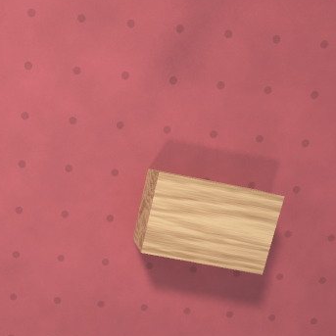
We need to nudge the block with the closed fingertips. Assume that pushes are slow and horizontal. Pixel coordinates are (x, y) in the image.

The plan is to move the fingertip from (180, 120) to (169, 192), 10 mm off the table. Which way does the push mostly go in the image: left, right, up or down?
down

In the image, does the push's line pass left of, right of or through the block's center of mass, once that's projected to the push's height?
Left of it

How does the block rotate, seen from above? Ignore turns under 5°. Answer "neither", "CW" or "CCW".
CCW
